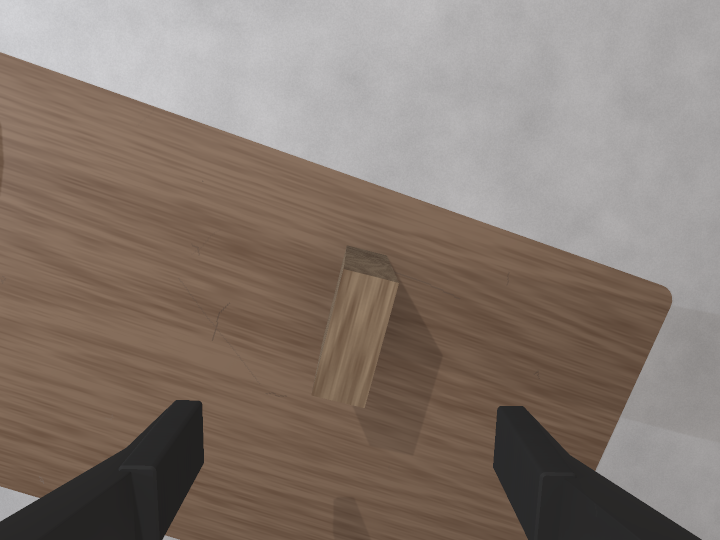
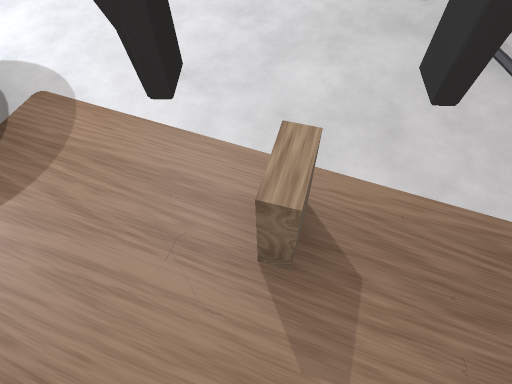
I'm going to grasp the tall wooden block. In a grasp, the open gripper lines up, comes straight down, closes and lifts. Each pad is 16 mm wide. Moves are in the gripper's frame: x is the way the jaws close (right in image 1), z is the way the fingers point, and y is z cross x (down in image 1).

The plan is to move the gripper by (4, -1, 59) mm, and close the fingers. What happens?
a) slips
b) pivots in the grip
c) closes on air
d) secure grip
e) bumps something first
d

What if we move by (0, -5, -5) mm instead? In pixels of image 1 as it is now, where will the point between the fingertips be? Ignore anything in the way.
(349, 425)

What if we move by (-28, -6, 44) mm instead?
(271, 355)

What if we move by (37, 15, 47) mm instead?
(449, 412)

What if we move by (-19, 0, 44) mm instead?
(297, 373)
